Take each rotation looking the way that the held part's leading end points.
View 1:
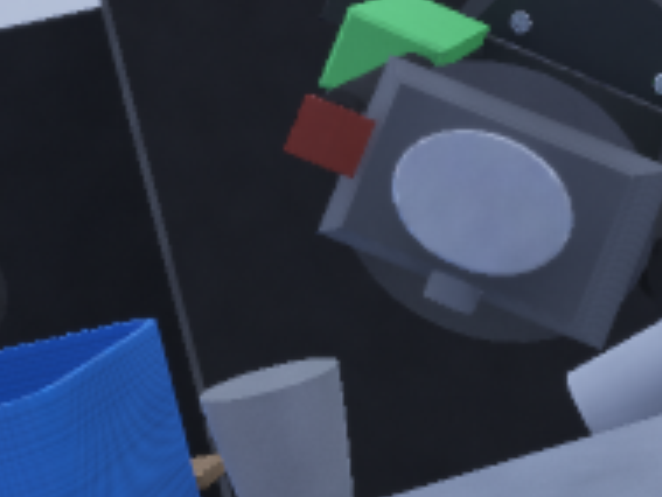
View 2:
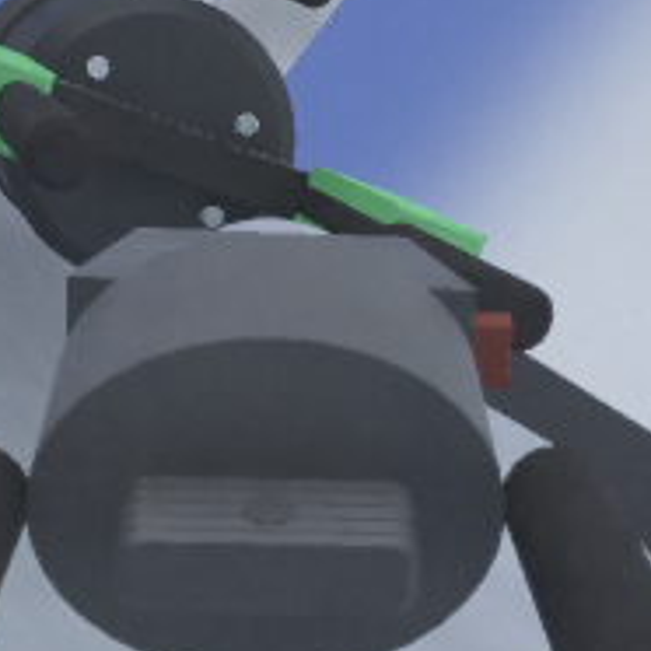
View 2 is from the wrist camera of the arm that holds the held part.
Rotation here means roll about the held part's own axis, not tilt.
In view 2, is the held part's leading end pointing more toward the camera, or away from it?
away
